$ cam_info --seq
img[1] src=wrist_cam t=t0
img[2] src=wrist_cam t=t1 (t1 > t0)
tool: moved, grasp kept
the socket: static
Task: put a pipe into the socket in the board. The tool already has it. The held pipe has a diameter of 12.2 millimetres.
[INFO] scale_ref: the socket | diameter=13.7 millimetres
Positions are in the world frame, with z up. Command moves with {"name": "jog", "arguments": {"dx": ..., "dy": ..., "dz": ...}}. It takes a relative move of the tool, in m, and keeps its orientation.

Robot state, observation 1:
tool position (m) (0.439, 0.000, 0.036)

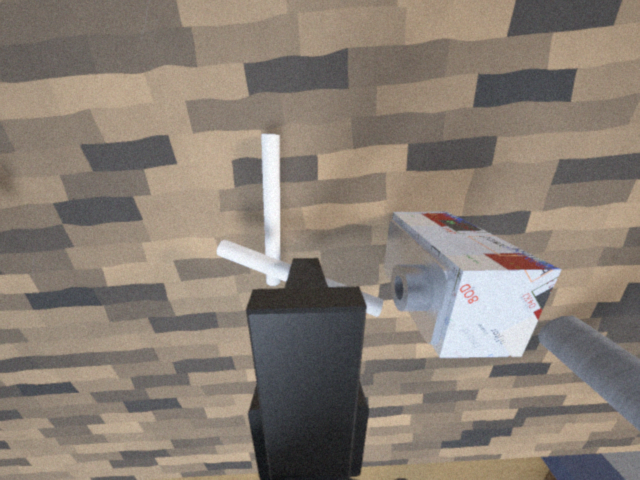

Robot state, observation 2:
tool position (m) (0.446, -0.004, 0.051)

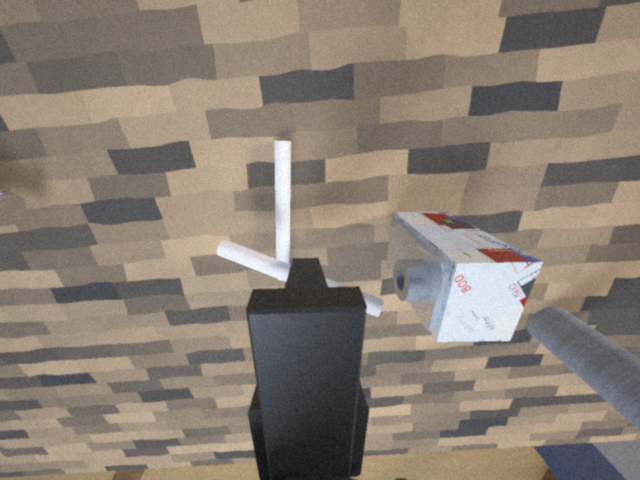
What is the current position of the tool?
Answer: (0.446, -0.004, 0.051)

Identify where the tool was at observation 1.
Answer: (0.439, 0.000, 0.036)
